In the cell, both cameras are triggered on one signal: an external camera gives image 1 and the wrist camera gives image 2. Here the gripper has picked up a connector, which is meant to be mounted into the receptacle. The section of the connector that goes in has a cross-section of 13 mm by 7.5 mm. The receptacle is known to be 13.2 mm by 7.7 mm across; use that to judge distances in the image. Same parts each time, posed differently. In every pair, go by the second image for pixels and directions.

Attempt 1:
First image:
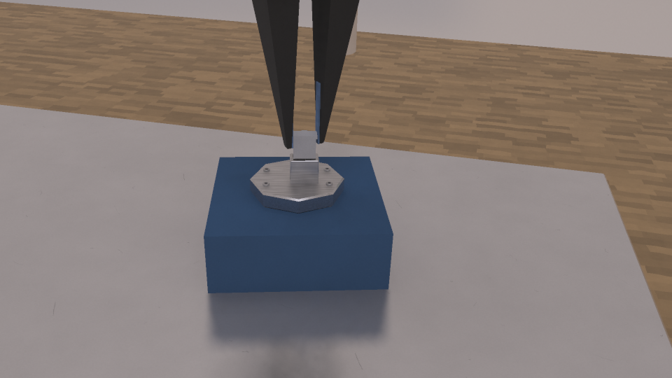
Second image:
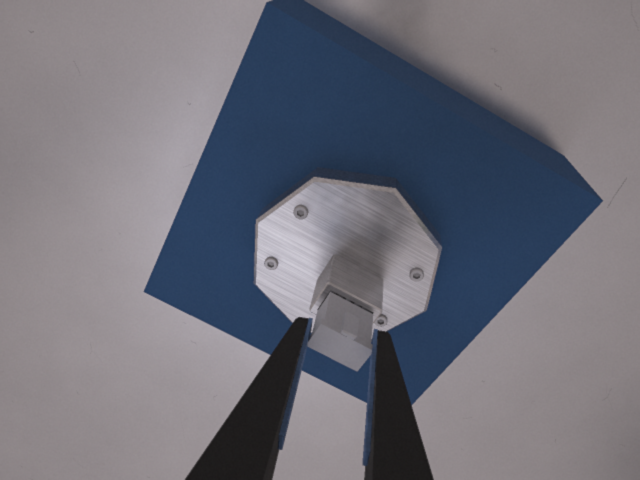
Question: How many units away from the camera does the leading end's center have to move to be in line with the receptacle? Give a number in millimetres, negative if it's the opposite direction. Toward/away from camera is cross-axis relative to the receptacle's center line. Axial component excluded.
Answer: 0
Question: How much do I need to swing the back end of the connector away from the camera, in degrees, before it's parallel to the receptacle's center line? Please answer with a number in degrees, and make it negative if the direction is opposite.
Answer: 0
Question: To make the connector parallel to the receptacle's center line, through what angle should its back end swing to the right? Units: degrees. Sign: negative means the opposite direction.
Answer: 0
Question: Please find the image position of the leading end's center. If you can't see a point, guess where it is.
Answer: (345, 312)
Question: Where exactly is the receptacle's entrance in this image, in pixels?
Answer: (345, 311)
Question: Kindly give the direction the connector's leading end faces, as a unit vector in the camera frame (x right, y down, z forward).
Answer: [0.14, -0.47, 0.87]

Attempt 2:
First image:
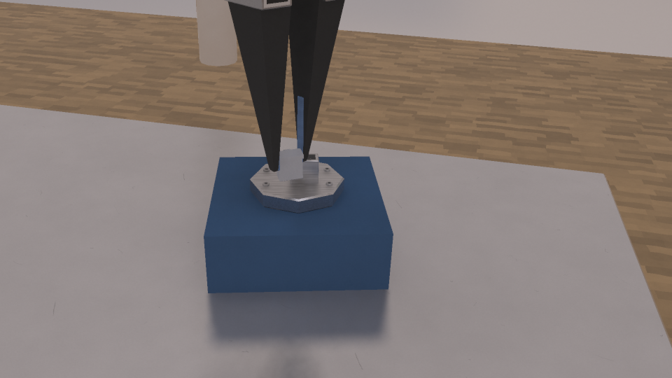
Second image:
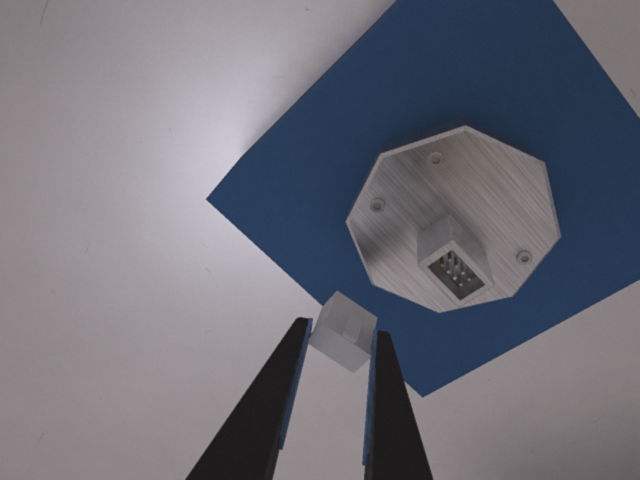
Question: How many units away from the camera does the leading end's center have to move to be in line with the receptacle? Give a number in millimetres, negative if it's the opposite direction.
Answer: -12
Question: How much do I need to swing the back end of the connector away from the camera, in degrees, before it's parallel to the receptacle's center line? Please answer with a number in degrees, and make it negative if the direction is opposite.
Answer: -2
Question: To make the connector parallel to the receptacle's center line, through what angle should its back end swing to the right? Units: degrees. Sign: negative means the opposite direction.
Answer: 5
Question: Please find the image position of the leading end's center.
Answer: (349, 311)
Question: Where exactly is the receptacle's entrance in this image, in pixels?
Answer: (456, 275)
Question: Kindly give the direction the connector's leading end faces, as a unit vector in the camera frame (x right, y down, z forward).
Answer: [0.23, -0.51, 0.83]

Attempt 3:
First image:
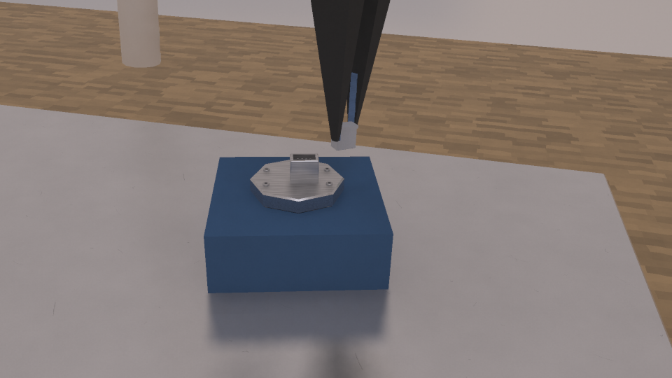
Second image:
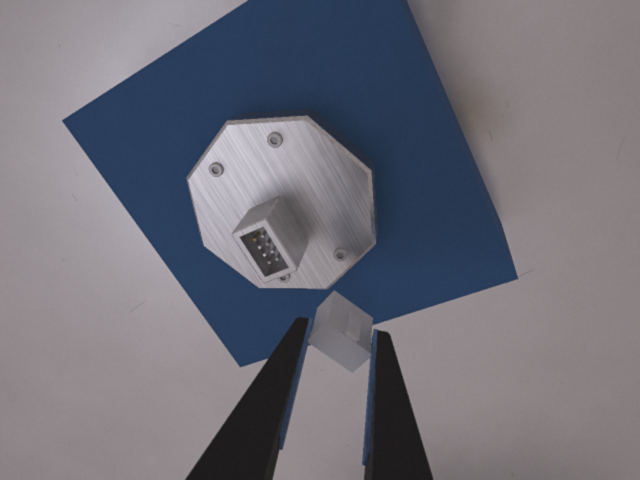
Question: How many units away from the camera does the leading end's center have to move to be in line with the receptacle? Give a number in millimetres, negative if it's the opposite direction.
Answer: -8
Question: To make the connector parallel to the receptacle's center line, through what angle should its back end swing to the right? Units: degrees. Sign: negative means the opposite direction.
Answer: -2
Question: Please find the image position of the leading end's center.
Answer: (345, 312)
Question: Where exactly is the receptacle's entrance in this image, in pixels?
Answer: (264, 252)
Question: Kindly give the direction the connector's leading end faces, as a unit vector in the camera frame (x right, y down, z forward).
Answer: [0.14, -0.47, 0.87]

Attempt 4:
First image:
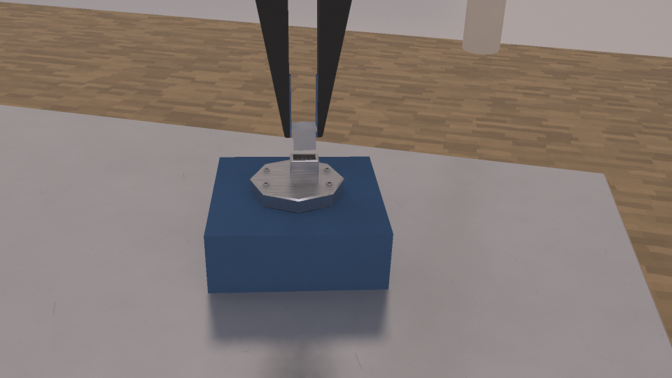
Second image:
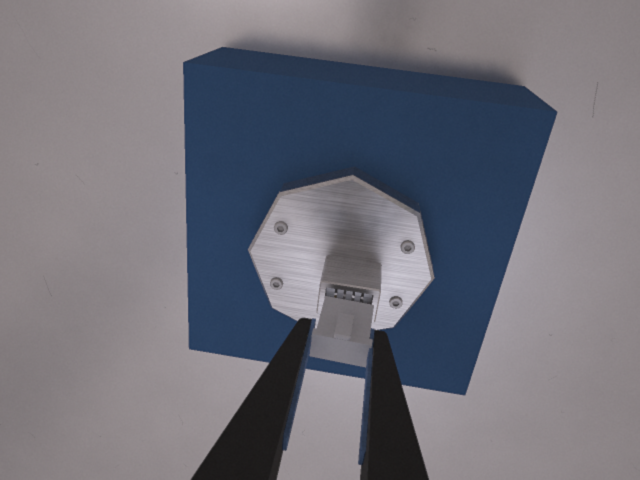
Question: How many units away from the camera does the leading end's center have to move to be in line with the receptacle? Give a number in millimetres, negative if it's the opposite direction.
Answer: 2
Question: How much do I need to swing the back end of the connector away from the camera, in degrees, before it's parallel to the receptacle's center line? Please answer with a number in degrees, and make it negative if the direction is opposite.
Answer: -8
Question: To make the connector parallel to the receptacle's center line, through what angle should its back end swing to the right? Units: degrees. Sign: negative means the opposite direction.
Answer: 3
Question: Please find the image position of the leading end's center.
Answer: (348, 310)
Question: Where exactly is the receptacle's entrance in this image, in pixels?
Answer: (347, 302)
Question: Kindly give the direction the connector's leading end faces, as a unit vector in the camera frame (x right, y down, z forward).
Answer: [0.18, -0.57, 0.80]

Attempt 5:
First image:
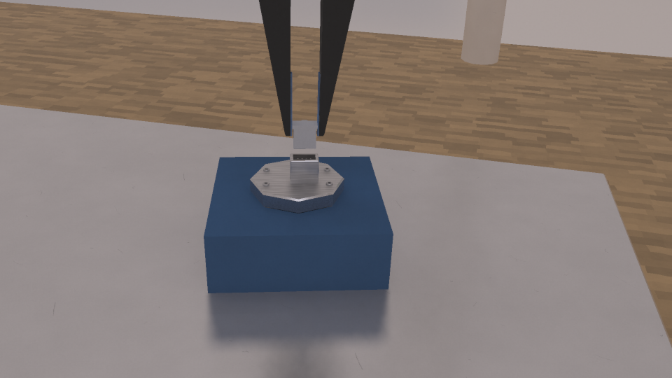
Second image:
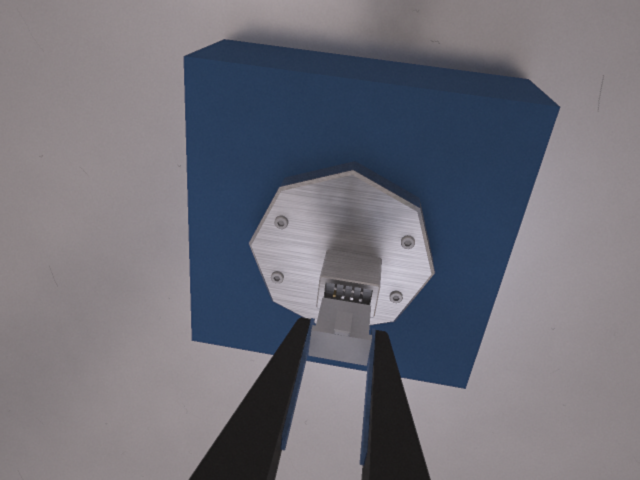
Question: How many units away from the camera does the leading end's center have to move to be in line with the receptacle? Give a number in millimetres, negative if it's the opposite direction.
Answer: 0
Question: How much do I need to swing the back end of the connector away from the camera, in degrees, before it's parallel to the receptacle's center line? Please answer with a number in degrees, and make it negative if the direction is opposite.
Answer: 0
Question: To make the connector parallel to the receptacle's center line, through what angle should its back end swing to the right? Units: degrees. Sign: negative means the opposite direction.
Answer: 0
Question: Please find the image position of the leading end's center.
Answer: (345, 312)
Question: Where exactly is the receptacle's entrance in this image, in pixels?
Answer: (347, 297)
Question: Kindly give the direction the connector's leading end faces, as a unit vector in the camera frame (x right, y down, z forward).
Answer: [0.14, -0.47, 0.87]

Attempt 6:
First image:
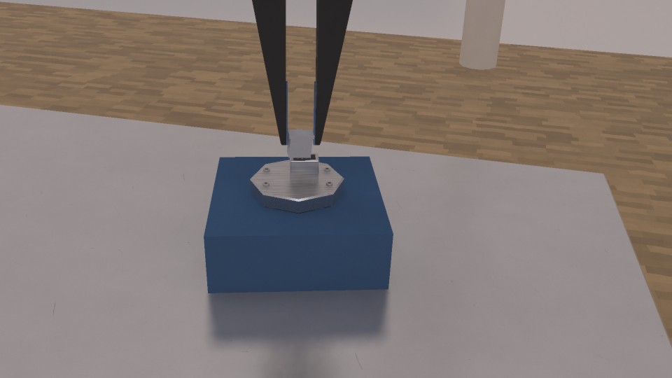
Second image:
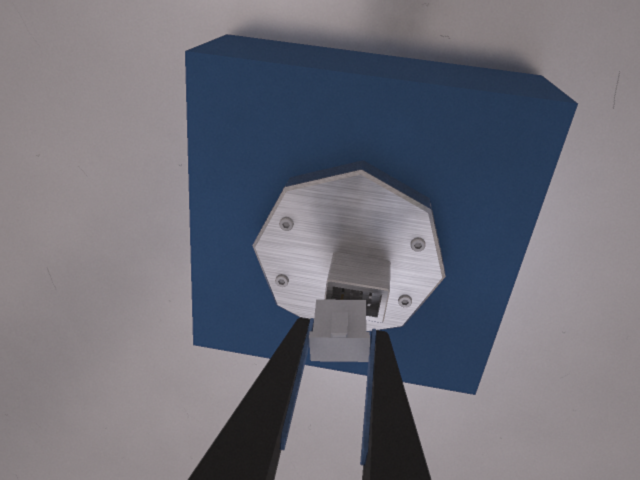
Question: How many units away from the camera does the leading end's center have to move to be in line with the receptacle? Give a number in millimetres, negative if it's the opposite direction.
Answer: -2
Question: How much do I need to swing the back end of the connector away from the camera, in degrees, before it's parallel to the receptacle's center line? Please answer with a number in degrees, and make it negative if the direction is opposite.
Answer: -4
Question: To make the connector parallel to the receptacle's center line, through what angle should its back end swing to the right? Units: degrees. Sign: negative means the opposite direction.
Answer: -5
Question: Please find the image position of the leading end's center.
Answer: (341, 309)
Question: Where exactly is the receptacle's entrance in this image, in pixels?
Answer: (355, 302)
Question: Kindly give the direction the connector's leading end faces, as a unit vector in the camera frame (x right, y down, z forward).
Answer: [0.06, -0.55, 0.83]
